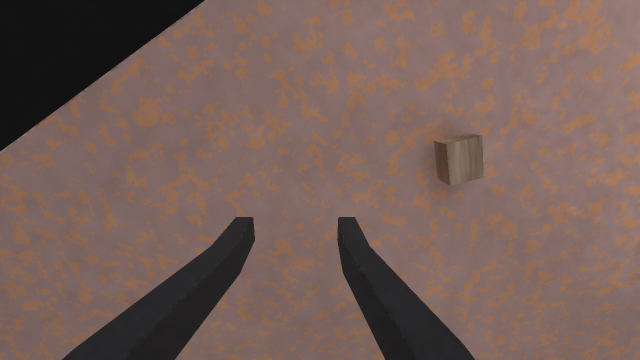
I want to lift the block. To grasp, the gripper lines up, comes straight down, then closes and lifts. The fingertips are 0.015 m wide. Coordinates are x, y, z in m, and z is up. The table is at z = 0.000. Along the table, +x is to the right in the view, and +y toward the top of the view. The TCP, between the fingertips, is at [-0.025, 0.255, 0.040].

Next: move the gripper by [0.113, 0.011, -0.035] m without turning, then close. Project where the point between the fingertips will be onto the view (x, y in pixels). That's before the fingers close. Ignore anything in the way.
[462, 187]

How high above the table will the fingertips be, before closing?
0.005 m

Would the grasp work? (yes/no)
no

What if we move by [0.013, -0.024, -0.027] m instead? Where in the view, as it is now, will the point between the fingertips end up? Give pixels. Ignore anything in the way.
[318, 239]

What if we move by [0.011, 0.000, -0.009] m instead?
[315, 220]

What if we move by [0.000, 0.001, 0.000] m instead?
[296, 228]

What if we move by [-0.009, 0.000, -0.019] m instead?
[284, 214]

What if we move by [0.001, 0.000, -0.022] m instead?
[300, 211]

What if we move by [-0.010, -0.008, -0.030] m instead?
[285, 218]

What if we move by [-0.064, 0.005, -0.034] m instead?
[206, 198]
